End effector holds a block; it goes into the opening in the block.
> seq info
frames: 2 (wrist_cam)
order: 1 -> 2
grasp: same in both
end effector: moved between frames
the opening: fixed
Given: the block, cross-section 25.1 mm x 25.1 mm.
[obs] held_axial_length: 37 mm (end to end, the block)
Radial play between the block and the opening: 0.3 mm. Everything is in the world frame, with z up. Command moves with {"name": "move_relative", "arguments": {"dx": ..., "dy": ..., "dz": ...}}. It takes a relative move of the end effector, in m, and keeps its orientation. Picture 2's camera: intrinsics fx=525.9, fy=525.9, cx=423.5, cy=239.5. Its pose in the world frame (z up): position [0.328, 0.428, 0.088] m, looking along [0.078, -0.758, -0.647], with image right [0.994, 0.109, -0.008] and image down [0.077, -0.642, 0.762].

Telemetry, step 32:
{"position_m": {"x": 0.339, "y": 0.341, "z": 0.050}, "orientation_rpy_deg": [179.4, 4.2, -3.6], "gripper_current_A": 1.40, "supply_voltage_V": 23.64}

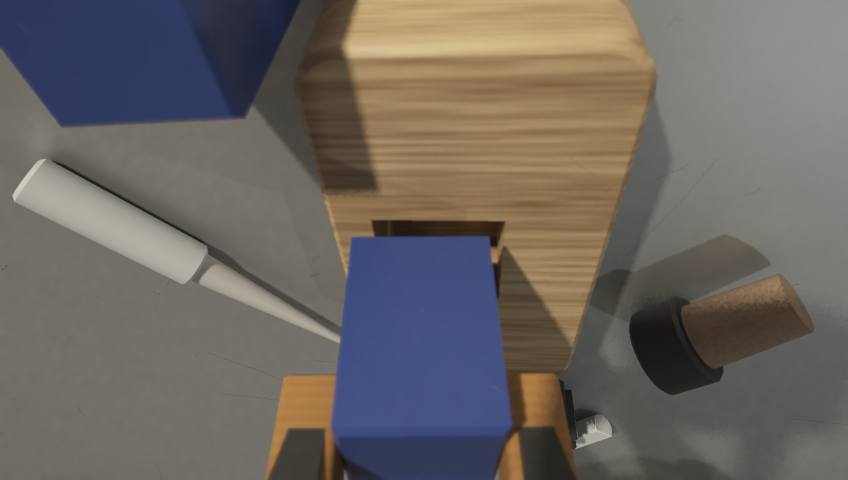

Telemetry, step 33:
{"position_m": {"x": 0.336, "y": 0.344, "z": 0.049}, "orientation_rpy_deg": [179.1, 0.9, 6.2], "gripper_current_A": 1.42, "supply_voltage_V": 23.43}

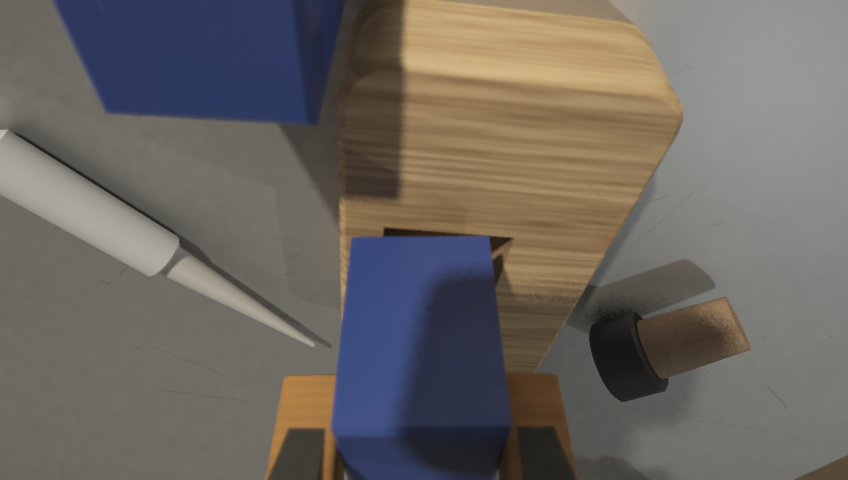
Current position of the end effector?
{"x": 0.336, "y": 0.344, "z": 0.049}
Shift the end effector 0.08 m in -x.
{"name": "move_relative", "arguments": {"dx": -0.080, "dy": 0.000, "dz": 0.000}}
